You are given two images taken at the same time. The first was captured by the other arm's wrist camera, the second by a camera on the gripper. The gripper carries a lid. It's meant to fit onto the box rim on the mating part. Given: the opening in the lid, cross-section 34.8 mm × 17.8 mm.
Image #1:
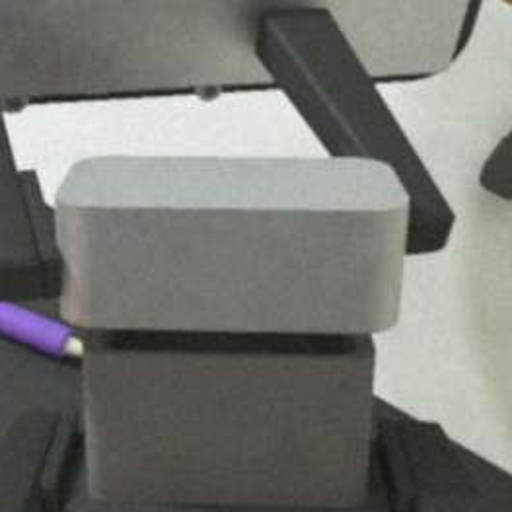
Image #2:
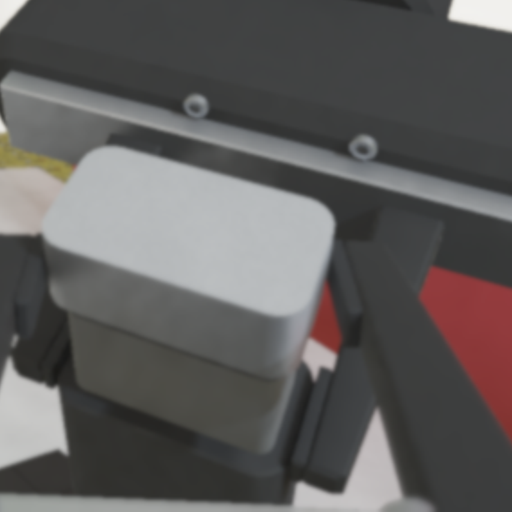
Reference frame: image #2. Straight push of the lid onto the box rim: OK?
Yes. It's lined up and straight, so push it straight on.

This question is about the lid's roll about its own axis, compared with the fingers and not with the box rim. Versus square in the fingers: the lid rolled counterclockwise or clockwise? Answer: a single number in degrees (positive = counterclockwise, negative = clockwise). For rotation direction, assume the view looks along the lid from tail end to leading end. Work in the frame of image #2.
-19.8

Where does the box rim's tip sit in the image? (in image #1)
[228, 325]

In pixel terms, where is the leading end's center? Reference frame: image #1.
[228, 294]

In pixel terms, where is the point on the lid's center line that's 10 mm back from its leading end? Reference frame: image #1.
[229, 214]

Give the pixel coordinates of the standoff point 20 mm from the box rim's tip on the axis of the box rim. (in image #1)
[231, 163]

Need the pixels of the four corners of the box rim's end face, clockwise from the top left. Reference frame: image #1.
[98, 295], [361, 300], [379, 360], [78, 353]

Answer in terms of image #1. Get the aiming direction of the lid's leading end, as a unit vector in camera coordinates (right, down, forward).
[0.00, 0.94, 0.35]

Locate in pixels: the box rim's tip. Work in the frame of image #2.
[185, 303]

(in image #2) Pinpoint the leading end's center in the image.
[186, 286]

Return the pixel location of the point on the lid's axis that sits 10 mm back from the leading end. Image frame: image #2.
[186, 242]

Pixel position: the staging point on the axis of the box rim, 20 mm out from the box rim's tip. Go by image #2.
[186, 213]

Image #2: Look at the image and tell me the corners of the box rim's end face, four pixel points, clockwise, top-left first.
[107, 233], [309, 295], [278, 386], [61, 311]

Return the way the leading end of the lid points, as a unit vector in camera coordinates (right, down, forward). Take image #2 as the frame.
[0.03, 0.78, 0.63]

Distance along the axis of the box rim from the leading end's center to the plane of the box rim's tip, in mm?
4.0 mm

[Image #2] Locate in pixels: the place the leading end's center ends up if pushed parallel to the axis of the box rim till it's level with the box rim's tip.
[186, 303]

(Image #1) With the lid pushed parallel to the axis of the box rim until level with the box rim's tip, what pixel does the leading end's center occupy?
[228, 325]
